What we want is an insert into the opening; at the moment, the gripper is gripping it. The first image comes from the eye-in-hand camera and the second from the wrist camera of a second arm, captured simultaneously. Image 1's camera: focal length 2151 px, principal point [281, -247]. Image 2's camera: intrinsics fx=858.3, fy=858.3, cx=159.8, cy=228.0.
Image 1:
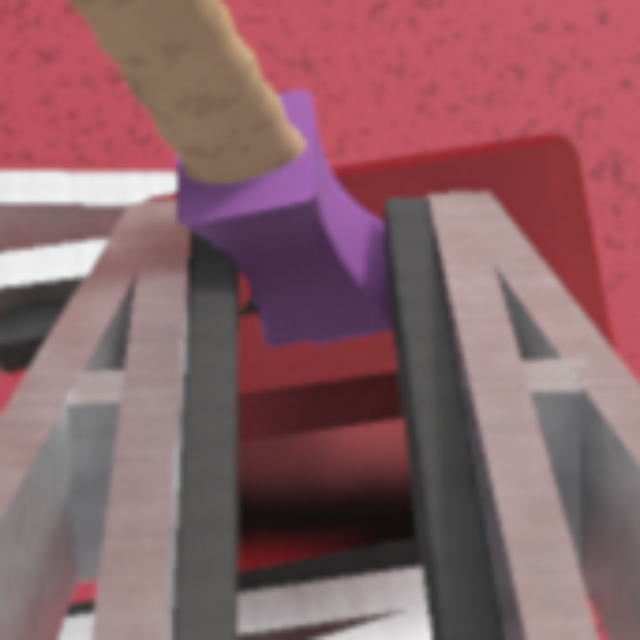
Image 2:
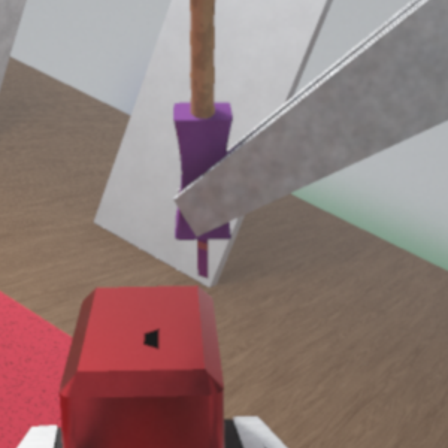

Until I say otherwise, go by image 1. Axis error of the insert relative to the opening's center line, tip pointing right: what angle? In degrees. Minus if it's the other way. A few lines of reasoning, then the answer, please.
Tip at [354, 328]
30 mm back along its center line: [171, 42]
If it were straight, that would be at [240, 26]
The difference has a component of 69.7 px left
At about 21.7 px/mm, that's 69.7 / 21.7 = 3.2 mm
Its tail end leans asin(3.2 / 30) = 6° that way, so its tip points right
Answer: 6
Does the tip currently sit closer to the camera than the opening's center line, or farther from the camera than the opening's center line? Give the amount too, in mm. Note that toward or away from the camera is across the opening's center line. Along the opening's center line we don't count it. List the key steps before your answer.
Image 1: tip at [354, 328], opening at [282, 297]
Image 2: tip at [202, 270], opening at [151, 338]
Let g be the gap along the axis, d the offset away from image 1's camera, and s the offset to the right in image 1
s ≈ 3.2 mm
In image 1 it looks -3.2 mm out along the axis: 0.5 g + 0.86 d - 0.02 s = -3.2
In image 2 it looks 7.9 mm out along the axis: 0.91 g - 0.1 d + 0.4 s = 7.9
Solving: g = 6.5 mm, d = -7.4 mm
Answer: closer, 7.4 mm
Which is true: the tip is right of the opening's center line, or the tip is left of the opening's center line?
right
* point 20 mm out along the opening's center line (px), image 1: [208, 120]
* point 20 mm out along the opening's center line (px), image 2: [146, 169]
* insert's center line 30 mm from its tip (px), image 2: [202, 12]
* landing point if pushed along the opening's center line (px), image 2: [203, 320]
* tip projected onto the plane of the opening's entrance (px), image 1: [373, 379]
